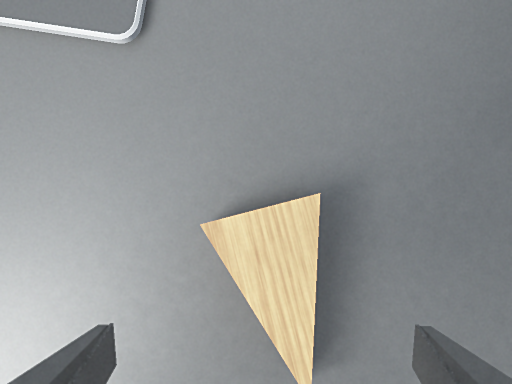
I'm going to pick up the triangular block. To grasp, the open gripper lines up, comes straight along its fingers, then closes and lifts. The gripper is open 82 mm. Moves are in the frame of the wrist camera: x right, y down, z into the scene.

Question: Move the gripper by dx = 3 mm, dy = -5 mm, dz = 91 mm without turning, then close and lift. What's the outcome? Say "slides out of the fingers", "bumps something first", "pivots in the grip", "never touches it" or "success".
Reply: success

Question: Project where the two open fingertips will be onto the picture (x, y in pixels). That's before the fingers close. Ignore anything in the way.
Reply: (183, 266) and (350, 266)

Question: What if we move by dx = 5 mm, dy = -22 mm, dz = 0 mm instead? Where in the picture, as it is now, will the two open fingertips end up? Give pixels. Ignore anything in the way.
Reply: (134, 264) and (432, 265)

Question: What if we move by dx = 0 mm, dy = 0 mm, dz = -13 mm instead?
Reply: (98, 362) and (432, 364)

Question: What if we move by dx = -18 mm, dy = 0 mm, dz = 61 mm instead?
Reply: (119, 292) and (315, 292)

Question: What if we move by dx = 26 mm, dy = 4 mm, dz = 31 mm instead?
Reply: (217, 323) and (454, 325)
